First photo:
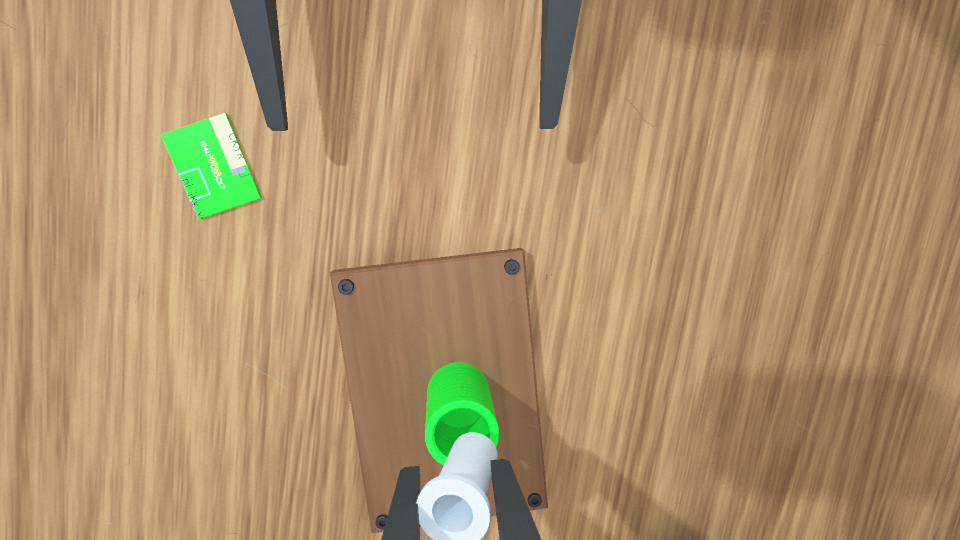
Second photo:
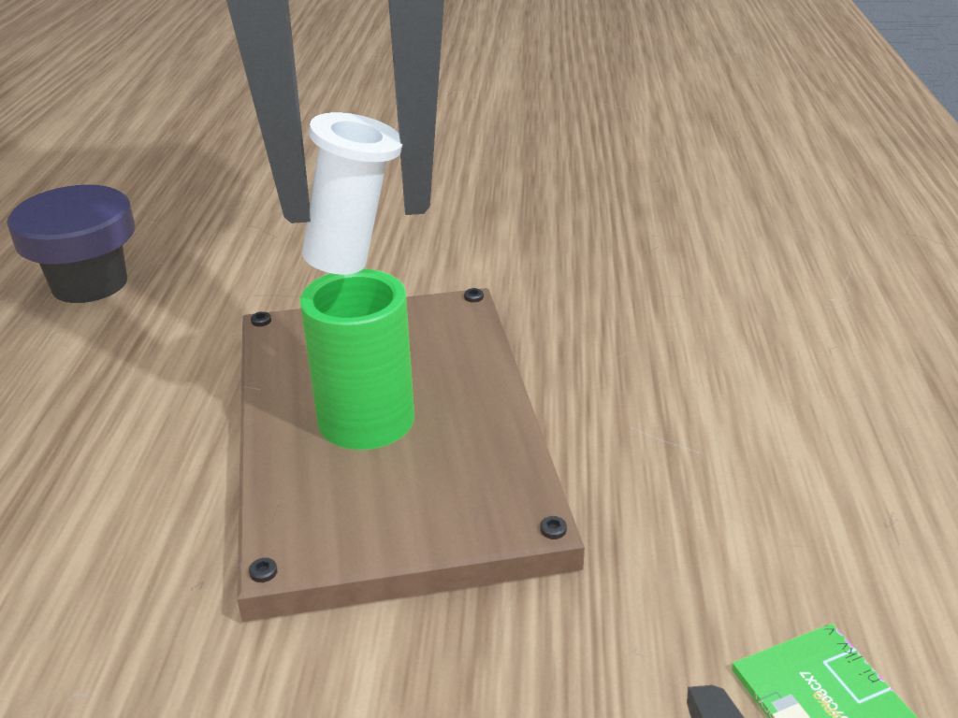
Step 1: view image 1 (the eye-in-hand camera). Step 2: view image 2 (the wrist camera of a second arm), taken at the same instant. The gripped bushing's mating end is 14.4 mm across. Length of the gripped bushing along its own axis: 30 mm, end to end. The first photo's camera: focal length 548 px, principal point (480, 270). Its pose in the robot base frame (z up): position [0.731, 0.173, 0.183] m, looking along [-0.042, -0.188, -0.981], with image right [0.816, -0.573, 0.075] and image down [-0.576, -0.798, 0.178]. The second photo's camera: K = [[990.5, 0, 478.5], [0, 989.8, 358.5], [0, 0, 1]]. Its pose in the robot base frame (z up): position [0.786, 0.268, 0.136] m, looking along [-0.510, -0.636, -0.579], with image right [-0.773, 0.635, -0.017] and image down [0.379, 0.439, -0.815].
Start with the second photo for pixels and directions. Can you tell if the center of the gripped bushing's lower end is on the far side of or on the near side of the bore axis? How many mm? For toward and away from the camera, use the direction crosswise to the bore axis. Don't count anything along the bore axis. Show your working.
The second photo: tip at (334, 257), bore at (353, 294)
The first photo: tip at (474, 454), bore at (462, 436)
Let g be the gap along the axis, d the offset away from the second photo's camera, and s the offset to the right in the second photo
s ≈ -3.3 mm
In the second photo it looks 8.6 mm out along the axis: 0.86 g + 0.52 d = 8.6
In the first photo it looks 5.7 mm out along the axis: 0.46 g + 0.89 d + 0.01 s = 5.7
Solving: g = 8.9 mm, d = 1.9 mm
Answer: Far side, 1.9 mm

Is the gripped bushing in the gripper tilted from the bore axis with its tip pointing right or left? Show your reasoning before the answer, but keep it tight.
Tip at (334, 257)
30 mm back along its center line: (356, 133)
If it were straight, that would be at (319, 130)
The difference has a component of 37.0 px right
At about 4.86 px/mm, that's 37.0 / 4.86 = 7.6 mm
Its tail end leans asin(7.6 / 30) = 15° that way, so its tip points left
Answer: Left
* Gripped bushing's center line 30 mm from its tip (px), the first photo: (452, 513)
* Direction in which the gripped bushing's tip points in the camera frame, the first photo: [0.18, -0.18, 0.97]
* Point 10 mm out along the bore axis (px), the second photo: (348, 256)
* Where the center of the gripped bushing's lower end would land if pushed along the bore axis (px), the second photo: (338, 291)
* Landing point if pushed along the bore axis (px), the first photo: (472, 440)

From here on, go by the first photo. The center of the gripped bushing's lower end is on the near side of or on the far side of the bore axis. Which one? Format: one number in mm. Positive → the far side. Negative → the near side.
1.9
